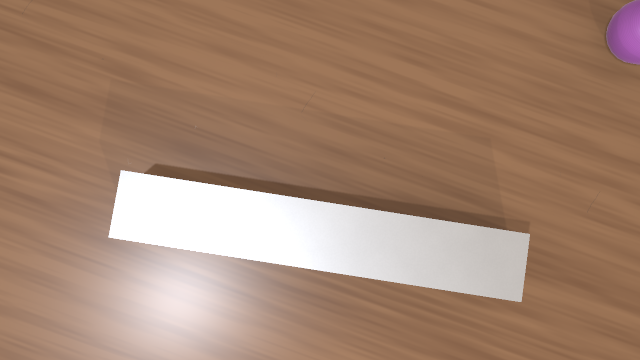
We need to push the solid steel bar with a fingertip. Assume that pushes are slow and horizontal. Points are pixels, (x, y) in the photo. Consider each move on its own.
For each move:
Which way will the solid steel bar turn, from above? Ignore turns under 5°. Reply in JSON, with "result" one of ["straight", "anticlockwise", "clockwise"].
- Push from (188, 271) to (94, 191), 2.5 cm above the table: {"result": "clockwise"}
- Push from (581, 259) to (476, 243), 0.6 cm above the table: {"result": "straight"}
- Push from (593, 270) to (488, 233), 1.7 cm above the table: {"result": "straight"}
